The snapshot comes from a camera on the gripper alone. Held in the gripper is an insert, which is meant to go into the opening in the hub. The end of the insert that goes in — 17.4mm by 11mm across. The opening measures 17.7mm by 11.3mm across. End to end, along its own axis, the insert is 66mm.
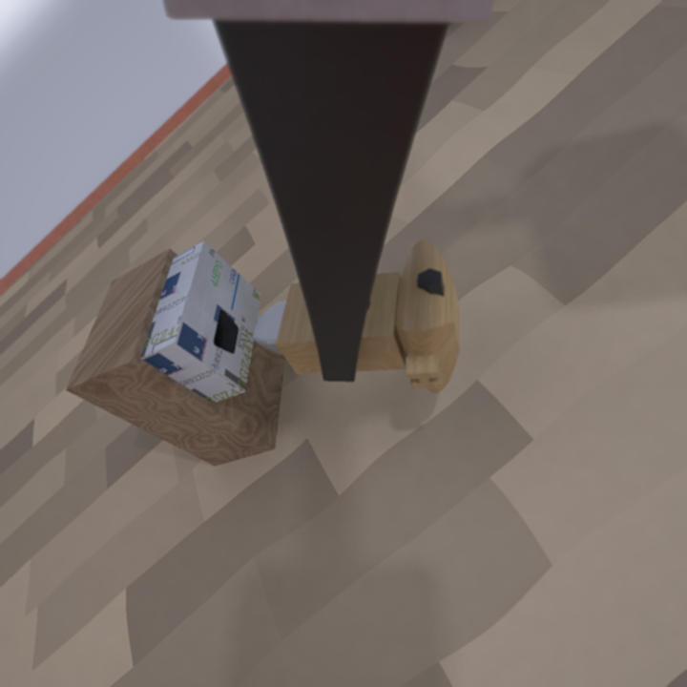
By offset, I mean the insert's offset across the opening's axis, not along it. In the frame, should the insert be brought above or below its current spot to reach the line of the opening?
Above
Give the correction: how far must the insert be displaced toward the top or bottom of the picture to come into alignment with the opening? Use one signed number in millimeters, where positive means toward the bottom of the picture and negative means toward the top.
-4.1 mm
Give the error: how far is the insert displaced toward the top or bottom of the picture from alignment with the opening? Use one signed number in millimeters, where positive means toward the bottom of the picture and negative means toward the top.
+4.1 mm
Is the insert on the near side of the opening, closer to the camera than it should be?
Yes
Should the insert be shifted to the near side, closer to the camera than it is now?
No
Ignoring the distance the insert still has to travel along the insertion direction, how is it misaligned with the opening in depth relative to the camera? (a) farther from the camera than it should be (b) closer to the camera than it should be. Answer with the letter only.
b
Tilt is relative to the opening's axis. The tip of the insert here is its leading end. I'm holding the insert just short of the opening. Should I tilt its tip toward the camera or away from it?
Away from the camera.
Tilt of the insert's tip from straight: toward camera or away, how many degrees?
Toward, 4°
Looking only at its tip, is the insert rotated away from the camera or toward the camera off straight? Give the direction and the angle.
Toward the camera, 4°
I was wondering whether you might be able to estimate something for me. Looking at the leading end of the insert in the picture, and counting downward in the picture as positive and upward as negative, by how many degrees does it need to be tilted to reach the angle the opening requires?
+16°
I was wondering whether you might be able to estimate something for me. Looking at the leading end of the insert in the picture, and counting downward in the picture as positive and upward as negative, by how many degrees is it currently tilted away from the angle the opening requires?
-16°
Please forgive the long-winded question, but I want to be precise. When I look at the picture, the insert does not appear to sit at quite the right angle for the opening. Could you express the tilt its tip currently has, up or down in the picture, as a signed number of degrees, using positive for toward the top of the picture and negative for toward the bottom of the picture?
+16°
